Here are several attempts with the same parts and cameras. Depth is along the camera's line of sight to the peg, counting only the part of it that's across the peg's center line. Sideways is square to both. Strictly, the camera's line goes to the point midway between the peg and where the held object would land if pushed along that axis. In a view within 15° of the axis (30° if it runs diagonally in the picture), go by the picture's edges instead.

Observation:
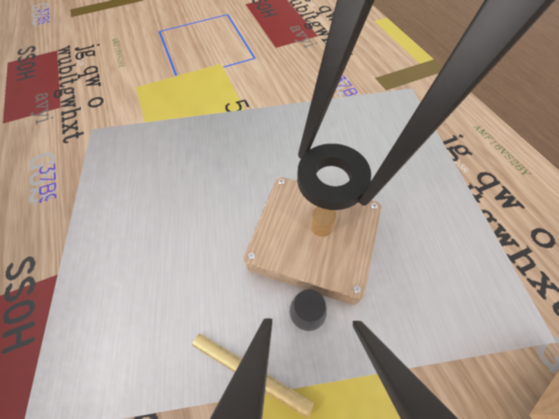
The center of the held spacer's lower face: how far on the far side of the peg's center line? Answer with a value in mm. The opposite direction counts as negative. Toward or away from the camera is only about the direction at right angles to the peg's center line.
14.6
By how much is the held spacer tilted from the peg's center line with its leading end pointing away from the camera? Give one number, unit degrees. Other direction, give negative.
0
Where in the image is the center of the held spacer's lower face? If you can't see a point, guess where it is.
[332, 179]
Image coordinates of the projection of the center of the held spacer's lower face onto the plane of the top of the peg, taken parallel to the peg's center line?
[328, 197]
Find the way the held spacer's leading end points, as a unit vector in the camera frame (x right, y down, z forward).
[0.03, 0.49, 0.87]

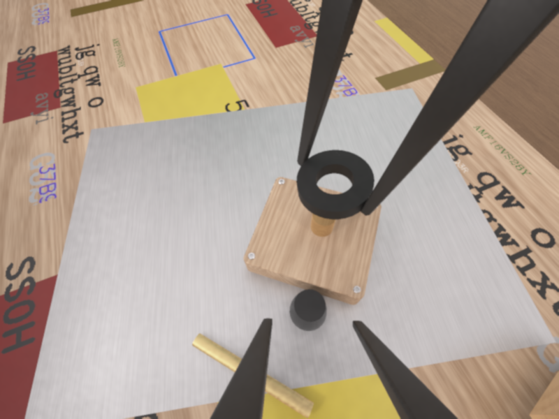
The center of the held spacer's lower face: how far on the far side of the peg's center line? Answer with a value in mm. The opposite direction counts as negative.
6.1
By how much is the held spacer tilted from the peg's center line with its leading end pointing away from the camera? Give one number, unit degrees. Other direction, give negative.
0
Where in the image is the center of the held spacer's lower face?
[334, 187]
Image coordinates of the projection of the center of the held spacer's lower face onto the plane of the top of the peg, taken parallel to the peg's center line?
[329, 208]
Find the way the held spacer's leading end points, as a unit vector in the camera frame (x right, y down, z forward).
[0.13, 0.51, 0.85]

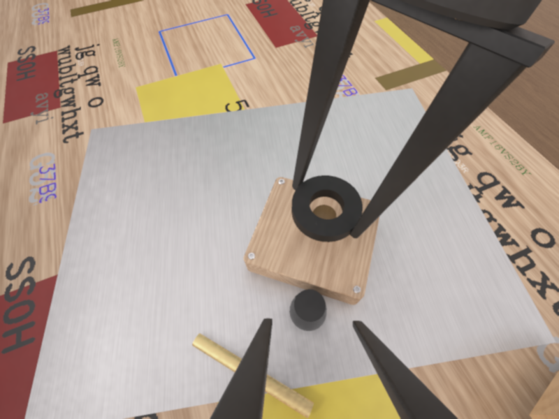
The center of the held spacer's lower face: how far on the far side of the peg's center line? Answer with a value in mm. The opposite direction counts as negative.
0.0
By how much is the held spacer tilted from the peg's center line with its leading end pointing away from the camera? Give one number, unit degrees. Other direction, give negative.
0
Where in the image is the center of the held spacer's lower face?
[325, 211]
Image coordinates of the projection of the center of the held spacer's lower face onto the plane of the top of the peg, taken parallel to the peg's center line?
[324, 215]
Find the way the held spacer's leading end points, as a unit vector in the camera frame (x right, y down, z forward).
[0.03, 0.49, 0.87]

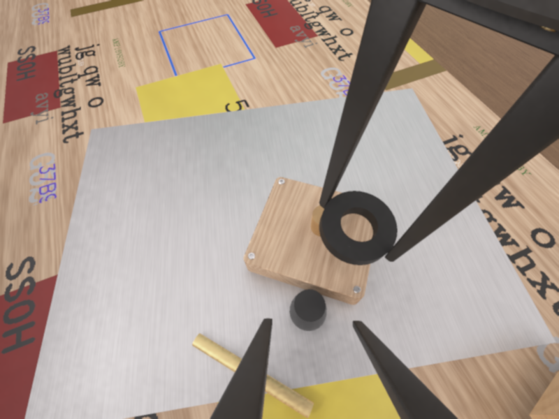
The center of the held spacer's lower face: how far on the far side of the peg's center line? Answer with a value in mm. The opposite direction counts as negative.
-9.3
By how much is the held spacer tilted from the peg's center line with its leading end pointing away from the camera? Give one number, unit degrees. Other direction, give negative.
2
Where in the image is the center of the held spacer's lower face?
[355, 229]
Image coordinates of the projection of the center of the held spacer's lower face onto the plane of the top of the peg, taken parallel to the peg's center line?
[351, 237]
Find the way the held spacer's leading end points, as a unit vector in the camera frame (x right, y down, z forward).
[-0.04, 0.44, 0.90]

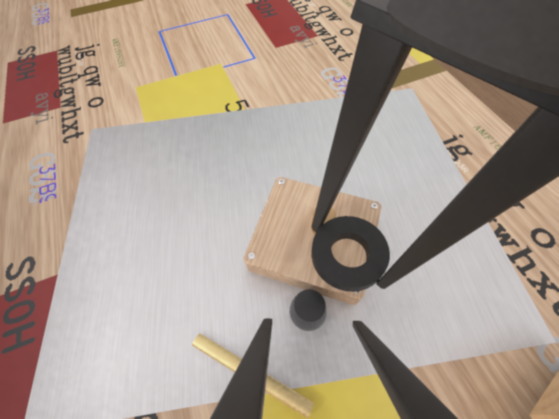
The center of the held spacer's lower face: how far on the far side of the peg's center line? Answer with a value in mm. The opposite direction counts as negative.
-24.2
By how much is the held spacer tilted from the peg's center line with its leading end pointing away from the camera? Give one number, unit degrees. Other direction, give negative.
-1
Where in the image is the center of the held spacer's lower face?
[348, 255]
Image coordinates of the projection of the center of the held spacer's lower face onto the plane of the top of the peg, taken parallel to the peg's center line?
[346, 257]
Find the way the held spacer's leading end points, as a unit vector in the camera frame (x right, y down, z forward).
[0.05, 0.51, 0.86]

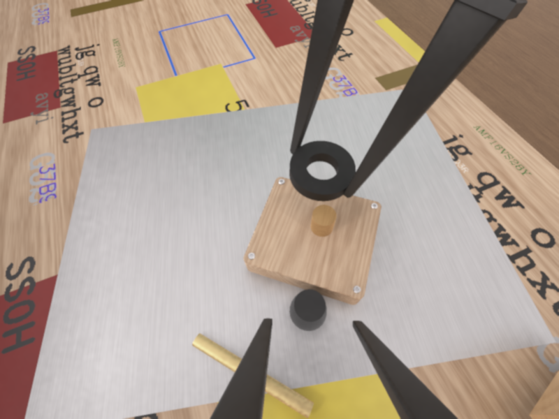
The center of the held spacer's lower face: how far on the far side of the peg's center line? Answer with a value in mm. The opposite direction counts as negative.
28.3
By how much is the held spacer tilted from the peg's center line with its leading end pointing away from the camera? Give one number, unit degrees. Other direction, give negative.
1
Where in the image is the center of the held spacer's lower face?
[320, 173]
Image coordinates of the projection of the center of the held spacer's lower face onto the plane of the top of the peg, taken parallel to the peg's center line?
[319, 179]
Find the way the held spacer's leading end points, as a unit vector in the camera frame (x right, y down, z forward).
[0.00, 0.47, 0.88]

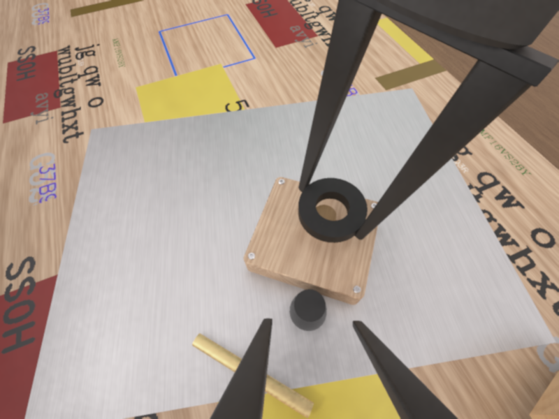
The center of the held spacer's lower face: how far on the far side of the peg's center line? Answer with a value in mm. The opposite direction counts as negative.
3.0
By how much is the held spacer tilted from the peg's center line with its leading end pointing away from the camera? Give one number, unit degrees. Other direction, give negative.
0
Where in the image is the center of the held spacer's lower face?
[330, 212]
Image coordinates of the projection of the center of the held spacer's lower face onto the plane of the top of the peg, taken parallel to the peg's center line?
[330, 212]
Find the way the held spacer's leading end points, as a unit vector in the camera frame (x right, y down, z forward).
[0.03, 0.49, 0.87]

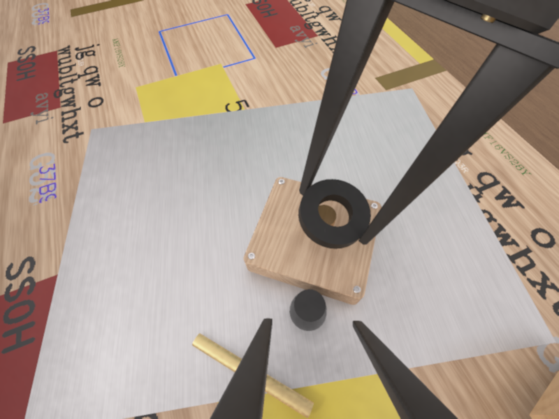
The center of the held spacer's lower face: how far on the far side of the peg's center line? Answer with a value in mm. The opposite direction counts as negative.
-2.6
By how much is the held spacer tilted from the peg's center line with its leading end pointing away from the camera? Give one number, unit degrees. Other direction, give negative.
3
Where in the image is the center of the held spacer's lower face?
[332, 215]
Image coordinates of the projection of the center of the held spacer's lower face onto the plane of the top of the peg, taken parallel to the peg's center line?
[330, 220]
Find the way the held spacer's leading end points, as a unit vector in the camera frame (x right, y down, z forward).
[-0.07, 0.41, 0.91]
